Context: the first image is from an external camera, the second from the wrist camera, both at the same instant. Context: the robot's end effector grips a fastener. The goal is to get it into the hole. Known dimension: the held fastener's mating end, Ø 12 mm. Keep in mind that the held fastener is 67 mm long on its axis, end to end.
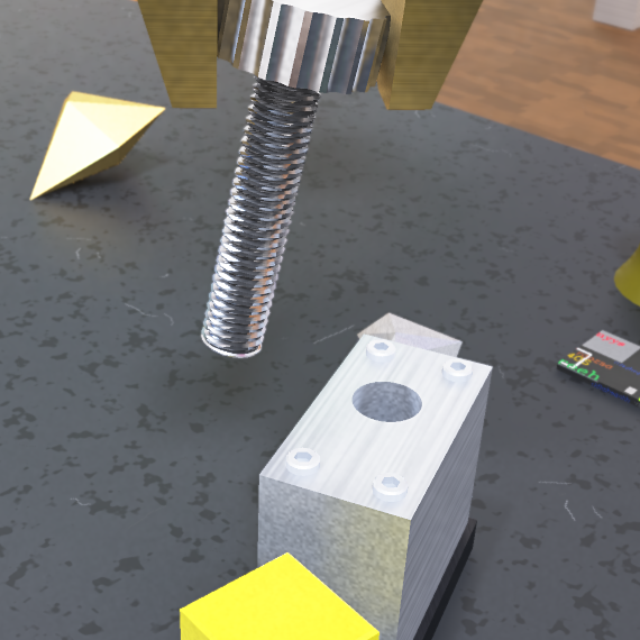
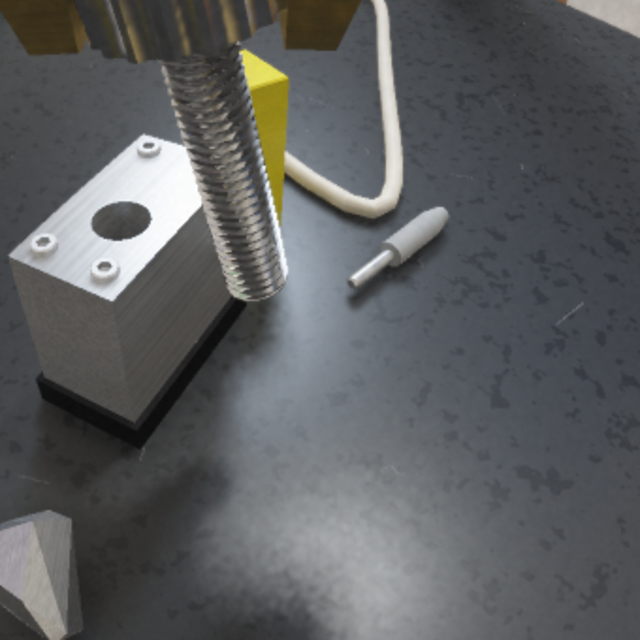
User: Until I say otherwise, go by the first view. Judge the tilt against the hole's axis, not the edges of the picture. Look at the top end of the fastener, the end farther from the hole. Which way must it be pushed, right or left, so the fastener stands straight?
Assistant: Left

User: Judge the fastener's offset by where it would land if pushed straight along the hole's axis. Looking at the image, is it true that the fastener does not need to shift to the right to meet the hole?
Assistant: No

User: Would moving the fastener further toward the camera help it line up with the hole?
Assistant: Yes

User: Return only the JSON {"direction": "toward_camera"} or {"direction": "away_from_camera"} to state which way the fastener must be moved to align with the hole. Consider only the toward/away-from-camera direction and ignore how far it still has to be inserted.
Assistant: {"direction": "toward_camera"}

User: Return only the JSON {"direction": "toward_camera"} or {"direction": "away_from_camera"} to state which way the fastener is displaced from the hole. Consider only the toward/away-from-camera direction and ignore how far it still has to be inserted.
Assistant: {"direction": "away_from_camera"}

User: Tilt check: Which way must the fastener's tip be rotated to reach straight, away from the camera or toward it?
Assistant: The tip must be rotated 4° away from the camera.
